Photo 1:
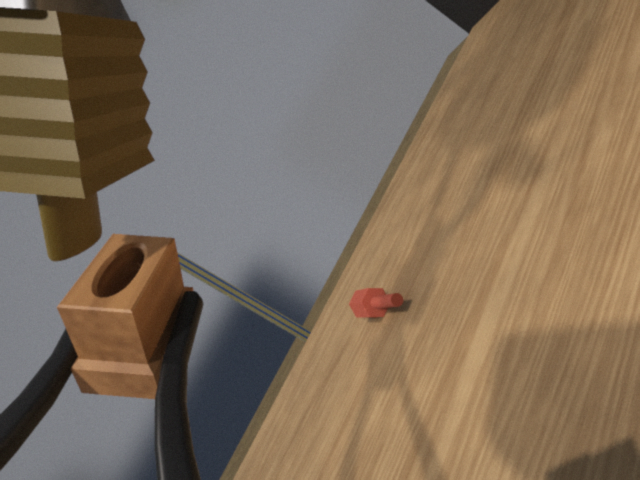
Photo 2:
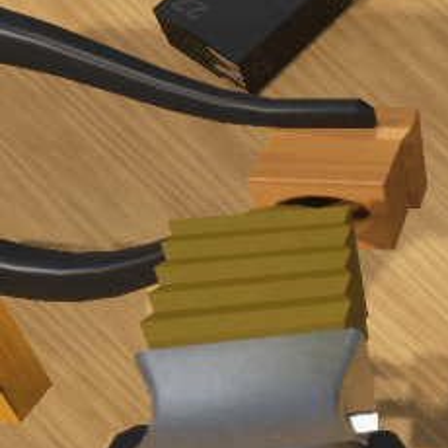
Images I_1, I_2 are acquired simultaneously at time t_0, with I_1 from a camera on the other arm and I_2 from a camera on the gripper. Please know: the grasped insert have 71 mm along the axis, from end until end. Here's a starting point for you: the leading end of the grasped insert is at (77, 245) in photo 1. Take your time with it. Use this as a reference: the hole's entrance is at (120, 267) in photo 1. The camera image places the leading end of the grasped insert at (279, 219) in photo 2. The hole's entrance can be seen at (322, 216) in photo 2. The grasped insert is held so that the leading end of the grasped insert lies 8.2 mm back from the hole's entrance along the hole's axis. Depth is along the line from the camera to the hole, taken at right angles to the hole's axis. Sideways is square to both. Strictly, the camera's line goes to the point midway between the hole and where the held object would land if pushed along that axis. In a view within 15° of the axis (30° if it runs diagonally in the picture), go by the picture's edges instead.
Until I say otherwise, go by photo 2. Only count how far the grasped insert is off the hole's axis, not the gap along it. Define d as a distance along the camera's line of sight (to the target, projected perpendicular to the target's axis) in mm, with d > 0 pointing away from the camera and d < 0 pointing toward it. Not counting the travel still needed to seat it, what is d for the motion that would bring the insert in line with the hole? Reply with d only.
2.0
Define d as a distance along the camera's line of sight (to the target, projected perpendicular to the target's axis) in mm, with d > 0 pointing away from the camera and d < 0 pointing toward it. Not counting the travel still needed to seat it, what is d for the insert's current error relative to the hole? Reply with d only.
-2.0
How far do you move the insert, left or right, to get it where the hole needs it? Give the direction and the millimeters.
5.6 mm right
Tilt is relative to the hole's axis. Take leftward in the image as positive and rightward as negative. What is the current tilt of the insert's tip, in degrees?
12°
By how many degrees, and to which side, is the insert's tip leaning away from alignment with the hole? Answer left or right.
12 degrees, left
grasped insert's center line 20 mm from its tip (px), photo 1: (59, 136)
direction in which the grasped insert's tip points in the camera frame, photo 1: [-0.06, 0.92, 0.38]
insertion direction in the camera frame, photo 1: [-0.03, 0.81, 0.59]
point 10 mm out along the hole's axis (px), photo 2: (306, 250)
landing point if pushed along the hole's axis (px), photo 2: (294, 192)
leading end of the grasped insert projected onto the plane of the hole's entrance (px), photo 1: (89, 278)
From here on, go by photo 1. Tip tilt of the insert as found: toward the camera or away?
As found, the tip is tilted 11° toward the camera.
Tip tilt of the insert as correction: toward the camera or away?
As correction, the tip should be tilted 11° away from the camera.
